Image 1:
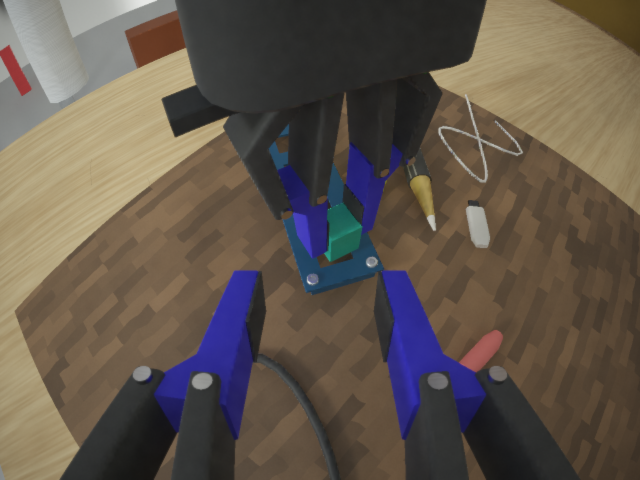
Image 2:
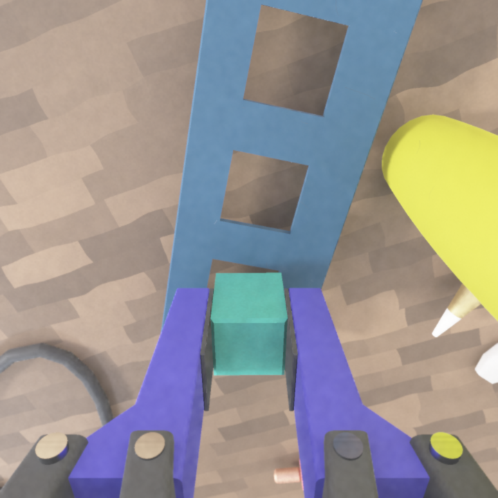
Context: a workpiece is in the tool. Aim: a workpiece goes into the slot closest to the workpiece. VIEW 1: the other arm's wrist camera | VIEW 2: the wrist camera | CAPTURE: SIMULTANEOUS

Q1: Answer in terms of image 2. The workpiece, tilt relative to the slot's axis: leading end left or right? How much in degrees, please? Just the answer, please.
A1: 0°
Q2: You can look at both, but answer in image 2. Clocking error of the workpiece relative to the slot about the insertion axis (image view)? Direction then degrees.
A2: CCW 12 deg
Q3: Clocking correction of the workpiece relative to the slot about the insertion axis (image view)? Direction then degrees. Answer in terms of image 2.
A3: CW 12 deg
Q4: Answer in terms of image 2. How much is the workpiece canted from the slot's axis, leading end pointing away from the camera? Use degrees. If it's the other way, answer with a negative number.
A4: 0
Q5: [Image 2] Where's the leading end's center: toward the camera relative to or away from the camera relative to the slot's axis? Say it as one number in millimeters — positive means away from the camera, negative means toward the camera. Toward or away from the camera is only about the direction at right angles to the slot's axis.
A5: 0
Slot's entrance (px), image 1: (331, 248)
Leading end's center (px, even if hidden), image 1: (335, 243)
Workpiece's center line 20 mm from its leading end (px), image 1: (337, 222)
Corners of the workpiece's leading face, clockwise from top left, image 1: (315, 238), (340, 227), (356, 248), (330, 261)
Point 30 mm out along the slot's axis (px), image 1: (333, 216)
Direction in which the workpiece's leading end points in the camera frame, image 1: [0.00, 0.55, 0.84]
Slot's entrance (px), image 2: (239, 292)
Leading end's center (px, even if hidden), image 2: (248, 298)
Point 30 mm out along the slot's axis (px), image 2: (237, 366)
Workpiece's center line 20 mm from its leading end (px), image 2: (249, 345)
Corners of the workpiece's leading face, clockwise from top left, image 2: (219, 274), (278, 273), (276, 321), (220, 321)
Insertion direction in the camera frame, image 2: [0.00, -0.48, 0.88]
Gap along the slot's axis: 3 mm
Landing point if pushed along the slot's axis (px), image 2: (248, 292)
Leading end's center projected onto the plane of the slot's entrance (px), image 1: (335, 246)
